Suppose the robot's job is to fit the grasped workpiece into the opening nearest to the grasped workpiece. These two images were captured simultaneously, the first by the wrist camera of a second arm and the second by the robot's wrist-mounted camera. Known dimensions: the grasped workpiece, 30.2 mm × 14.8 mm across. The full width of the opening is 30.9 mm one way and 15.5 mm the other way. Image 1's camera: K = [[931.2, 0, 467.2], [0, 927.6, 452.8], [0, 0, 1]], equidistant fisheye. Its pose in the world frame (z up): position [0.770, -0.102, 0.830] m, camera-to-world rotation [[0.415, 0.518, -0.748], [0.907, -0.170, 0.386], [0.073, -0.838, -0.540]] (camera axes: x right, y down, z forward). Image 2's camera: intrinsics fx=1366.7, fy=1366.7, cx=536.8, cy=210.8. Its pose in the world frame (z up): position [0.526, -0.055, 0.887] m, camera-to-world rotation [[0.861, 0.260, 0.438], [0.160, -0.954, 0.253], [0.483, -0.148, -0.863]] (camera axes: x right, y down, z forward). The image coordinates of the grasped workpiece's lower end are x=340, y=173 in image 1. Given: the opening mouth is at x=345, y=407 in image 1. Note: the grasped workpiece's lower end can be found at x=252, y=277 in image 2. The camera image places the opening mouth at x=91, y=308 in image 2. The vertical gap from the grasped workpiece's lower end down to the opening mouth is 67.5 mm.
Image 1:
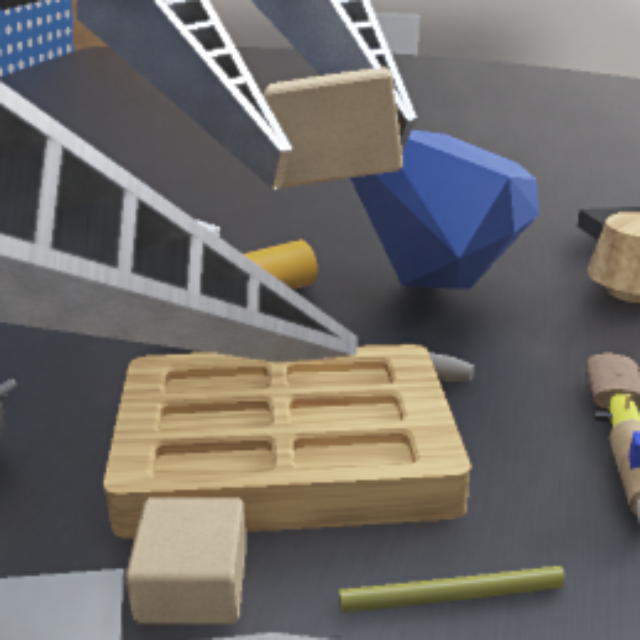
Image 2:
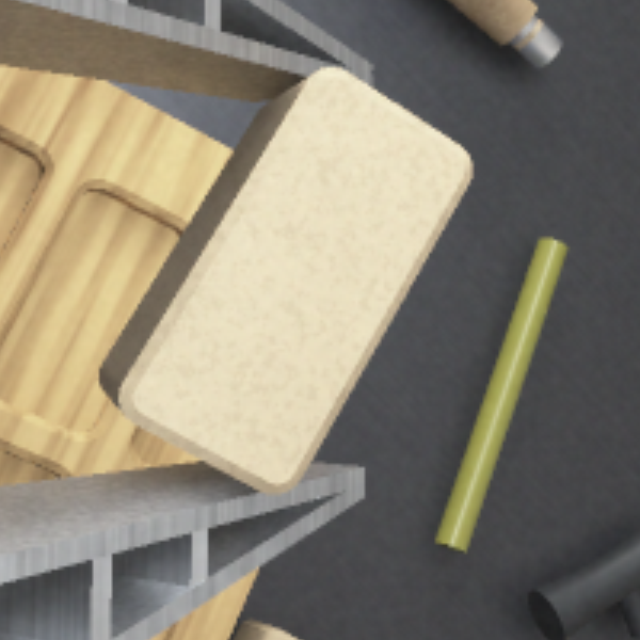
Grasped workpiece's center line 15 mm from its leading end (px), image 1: x=332, y=113
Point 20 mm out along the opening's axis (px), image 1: x=346, y=342
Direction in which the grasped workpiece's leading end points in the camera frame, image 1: [0.09, 0.86, 0.51]
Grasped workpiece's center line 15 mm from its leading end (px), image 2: x=284, y=277
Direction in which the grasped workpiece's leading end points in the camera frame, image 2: [-0.36, 0.04, 0.93]
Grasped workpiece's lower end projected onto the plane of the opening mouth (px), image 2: x=98, y=331
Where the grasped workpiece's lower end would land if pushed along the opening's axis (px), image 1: x=337, y=411

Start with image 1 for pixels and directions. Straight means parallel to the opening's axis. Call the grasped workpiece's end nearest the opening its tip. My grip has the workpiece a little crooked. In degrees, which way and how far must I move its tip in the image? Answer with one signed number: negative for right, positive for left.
9°

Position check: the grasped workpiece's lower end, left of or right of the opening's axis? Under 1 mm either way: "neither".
Left

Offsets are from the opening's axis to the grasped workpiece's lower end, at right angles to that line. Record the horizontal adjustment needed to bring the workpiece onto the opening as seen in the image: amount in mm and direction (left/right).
2.2 mm right

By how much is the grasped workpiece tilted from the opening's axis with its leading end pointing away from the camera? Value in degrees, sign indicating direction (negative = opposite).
-3

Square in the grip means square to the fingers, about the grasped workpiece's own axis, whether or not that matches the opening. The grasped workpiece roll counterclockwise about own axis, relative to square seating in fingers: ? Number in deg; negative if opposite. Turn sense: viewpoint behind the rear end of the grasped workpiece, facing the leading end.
-30

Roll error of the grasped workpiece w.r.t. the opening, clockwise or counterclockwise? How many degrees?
4° clockwise

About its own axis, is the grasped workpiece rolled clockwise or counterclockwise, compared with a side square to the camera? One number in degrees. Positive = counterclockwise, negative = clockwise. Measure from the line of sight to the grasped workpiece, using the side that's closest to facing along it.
-1

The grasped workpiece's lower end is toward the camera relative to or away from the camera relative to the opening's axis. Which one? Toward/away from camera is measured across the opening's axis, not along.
Toward
